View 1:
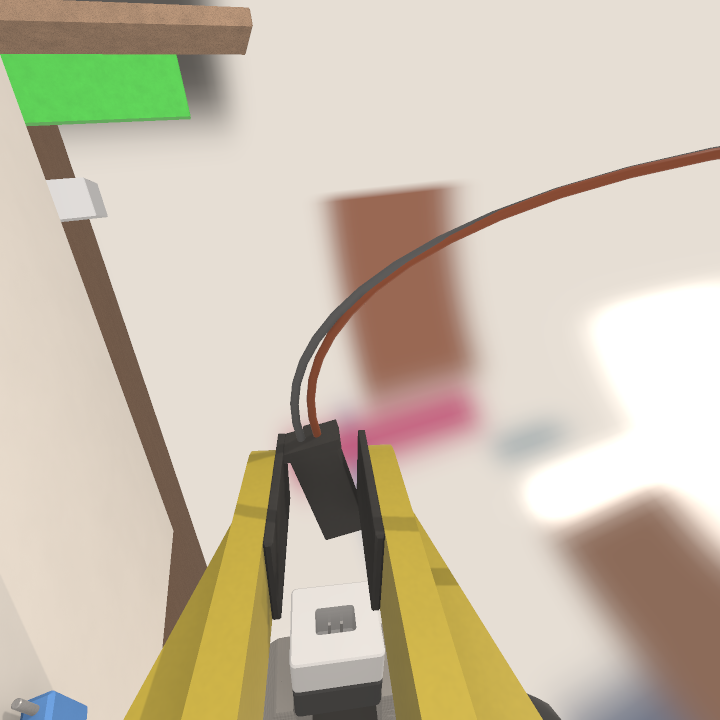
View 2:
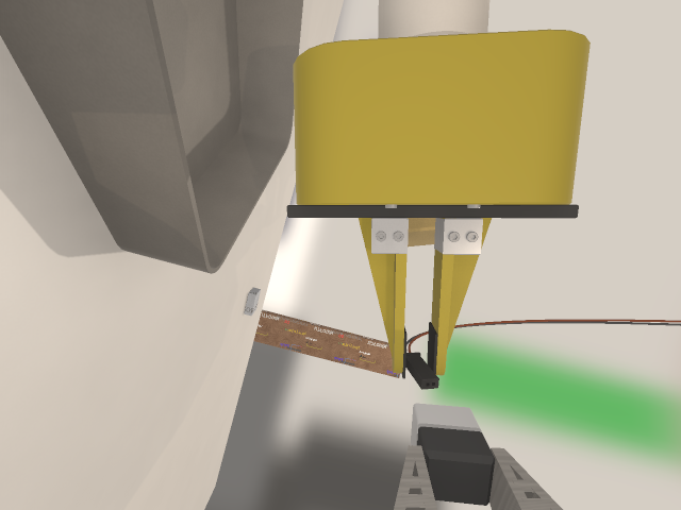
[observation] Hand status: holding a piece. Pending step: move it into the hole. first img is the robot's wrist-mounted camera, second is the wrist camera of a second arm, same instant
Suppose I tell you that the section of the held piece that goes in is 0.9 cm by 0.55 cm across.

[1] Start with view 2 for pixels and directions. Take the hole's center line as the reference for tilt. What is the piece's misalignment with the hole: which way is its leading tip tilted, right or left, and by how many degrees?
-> Right, 14.2 degrees

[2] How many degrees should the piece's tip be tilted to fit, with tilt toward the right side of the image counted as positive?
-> -14.2°

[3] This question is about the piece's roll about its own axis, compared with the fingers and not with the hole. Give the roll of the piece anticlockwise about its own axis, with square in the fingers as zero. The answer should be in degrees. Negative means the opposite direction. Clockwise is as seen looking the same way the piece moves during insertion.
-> 1.9

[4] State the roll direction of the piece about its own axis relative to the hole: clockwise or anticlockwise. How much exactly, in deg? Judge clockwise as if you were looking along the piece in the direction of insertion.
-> Anticlockwise, 0.2°

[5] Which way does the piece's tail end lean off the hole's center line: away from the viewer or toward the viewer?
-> Toward

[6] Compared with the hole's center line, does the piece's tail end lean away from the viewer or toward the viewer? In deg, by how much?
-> Toward, 6.1°

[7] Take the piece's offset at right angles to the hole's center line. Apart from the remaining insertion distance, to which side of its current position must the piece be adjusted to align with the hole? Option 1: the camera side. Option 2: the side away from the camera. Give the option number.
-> 1
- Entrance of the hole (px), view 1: [335, 619]
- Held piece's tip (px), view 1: [345, 524]
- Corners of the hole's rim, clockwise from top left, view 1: [314, 608], [353, 604], [356, 630], [315, 635]
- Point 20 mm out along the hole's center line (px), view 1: [334, 565]
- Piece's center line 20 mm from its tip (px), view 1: [317, 455]
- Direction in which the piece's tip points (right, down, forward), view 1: [0.24, 0.84, 0.48]
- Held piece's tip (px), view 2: [430, 384]
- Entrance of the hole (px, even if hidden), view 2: [440, 425]
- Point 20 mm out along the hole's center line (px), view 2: [429, 393]
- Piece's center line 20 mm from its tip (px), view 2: [413, 362]
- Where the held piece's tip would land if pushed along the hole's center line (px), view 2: [446, 430]
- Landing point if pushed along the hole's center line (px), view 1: [344, 609]

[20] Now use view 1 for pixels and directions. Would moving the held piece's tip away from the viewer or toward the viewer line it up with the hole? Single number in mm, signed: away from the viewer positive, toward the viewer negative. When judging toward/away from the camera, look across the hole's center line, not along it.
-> -2.2

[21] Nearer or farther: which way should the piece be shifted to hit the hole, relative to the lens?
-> Nearer

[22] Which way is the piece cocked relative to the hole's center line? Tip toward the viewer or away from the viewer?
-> Away

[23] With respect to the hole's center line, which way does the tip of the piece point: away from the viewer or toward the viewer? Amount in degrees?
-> Away, 2.0°
